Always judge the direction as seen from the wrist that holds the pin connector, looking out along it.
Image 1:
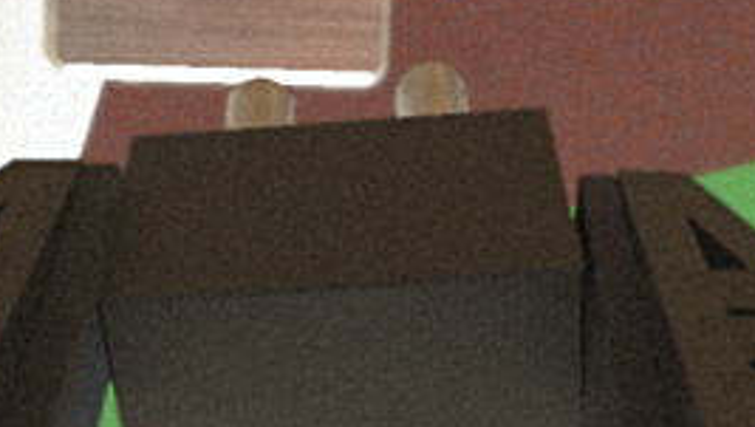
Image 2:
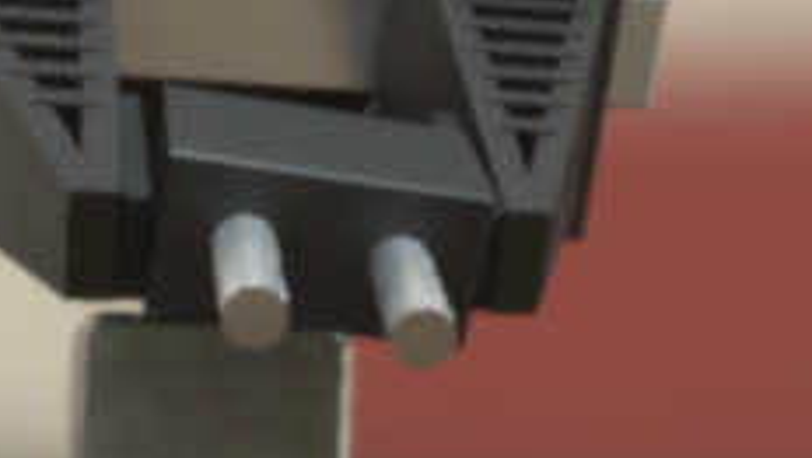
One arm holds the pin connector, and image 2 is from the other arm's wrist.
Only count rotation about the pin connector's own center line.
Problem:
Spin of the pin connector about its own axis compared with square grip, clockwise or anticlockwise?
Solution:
anticlockwise
